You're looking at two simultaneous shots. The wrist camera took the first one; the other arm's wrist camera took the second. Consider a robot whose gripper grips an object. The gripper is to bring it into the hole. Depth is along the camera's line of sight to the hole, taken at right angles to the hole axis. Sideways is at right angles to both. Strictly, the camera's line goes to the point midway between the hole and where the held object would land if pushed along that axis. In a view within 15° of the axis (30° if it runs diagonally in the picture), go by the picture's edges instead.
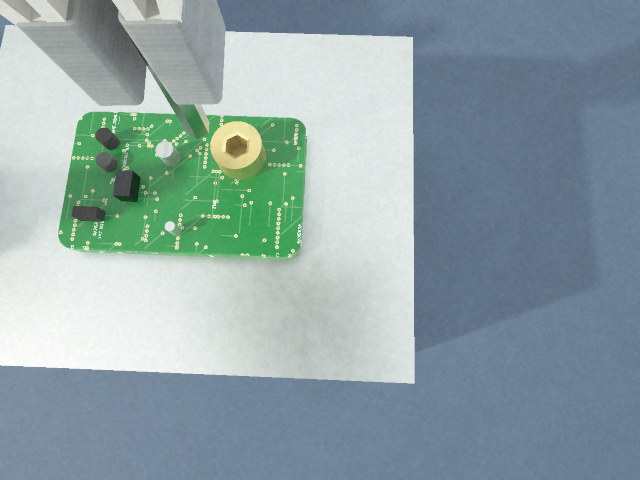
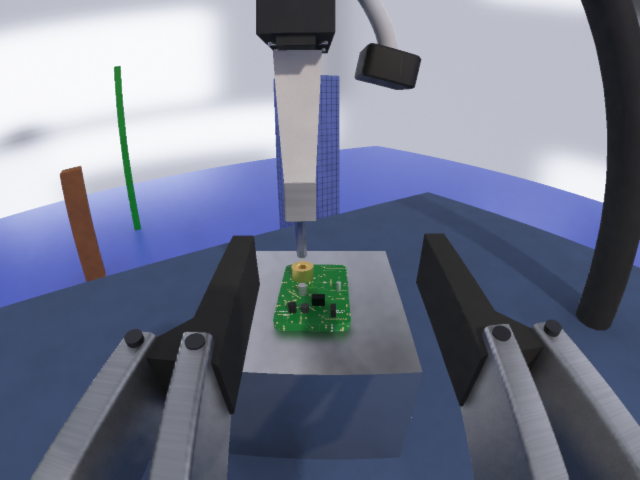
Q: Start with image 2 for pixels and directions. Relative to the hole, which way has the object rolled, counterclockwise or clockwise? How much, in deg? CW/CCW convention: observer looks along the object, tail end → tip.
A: counterclockwise, 3°

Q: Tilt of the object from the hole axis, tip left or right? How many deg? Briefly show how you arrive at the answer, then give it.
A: Tip at [302, 256]
20 mm back along its center line: [300, 229]
If it were straight, that would be at [301, 229]
The difference has a component of 0.7 px left
At about 1.49 px/mm, that's 0.7 / 1.49 = 0.5 mm
Its tail end leans asin(0.5 / 20) = 1° that way, so its tip points right
Final answer: right, 1°

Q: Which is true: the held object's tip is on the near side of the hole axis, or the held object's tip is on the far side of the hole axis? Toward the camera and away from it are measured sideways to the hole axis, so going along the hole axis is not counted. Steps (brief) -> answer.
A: Image 2: tip at [302, 256], hole at [302, 266]
Image 1: tip at [198, 128], hole at [235, 144]
Let g be the gap along the axis, d the offset away from image 2's camera, and s the offset to the right in image 2
s ≈ 0.0 mm
In image 2 it looks 6.4 mm out along the axis: 0.89 g + 0.46 d = 6.4
In image 1 it looks -7.6 mm across the axis (right is positive): 0.92 d - 0.38 s = -7.6
Solving: g = 11.5 mm, d = -8.3 mm
Final answer: near side
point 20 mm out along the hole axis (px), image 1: [220, 112]
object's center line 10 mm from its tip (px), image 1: [188, 110]
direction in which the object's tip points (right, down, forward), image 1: [-0.01, 0.24, 0.97]
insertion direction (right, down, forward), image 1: [0.01, 0.22, 0.98]
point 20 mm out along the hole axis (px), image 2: [301, 240]
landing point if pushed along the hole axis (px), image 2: [302, 271]
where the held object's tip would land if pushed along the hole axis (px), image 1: [209, 146]
